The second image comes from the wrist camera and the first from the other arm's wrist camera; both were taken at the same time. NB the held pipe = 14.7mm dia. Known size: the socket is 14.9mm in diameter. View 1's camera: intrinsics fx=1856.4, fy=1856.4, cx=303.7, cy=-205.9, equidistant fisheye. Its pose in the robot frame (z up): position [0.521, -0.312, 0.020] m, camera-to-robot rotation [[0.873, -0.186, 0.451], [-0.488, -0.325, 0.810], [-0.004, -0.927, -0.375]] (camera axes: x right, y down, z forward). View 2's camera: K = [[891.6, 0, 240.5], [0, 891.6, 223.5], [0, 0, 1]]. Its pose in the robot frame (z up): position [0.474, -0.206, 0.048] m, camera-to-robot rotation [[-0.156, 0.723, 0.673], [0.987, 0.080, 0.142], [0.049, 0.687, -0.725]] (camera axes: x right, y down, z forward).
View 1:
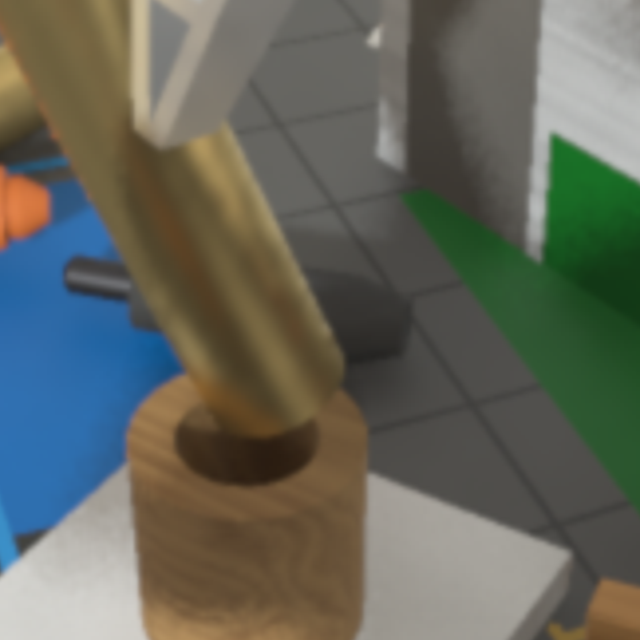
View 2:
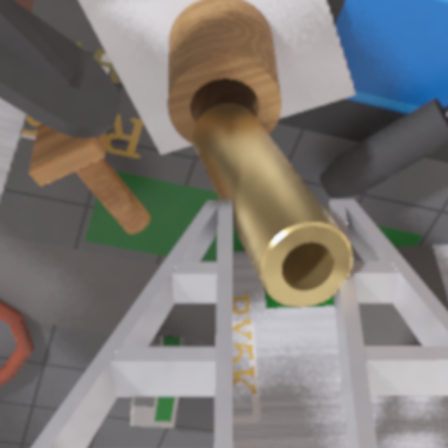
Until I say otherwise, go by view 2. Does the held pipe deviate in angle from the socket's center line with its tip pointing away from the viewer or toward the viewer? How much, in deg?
Away, 18 degrees
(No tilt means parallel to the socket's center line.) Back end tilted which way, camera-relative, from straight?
Toward the camera.
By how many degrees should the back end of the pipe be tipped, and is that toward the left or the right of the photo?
11°, toward the left.
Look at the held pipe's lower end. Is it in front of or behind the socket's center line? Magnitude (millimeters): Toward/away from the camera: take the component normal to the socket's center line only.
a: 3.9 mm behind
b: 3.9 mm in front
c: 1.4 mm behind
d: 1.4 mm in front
a
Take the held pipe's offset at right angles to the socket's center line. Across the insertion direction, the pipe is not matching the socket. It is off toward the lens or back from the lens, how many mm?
Back from the lens, 3.9 mm.
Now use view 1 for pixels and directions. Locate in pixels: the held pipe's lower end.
[275, 383]
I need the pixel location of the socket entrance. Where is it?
[247, 437]
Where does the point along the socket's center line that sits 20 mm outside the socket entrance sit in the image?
[242, 283]
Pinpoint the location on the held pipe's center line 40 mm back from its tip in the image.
[115, 78]
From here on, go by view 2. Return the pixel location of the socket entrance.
[224, 107]
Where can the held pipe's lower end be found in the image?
[226, 136]
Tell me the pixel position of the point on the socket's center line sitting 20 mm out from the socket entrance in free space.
[228, 167]
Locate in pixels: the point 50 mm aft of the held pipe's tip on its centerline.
[289, 237]
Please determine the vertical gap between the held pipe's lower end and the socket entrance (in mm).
5.1 mm
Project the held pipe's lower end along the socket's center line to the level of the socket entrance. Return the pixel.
[225, 122]
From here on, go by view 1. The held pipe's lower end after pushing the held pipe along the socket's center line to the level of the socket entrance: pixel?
[276, 421]
